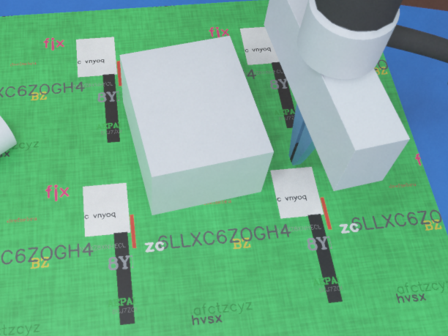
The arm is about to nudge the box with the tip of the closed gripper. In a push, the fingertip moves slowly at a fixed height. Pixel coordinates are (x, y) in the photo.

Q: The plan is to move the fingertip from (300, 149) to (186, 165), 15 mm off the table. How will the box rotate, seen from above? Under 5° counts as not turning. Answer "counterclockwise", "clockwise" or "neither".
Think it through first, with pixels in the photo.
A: In the photo, it goes mostly left.
The center of mass is at (191, 124). Projected to the push's height, it's at (190, 135).
The push's line passes below the center of mass.
Pushing left, below the center of mass, turns it clockwise.
Answer: clockwise
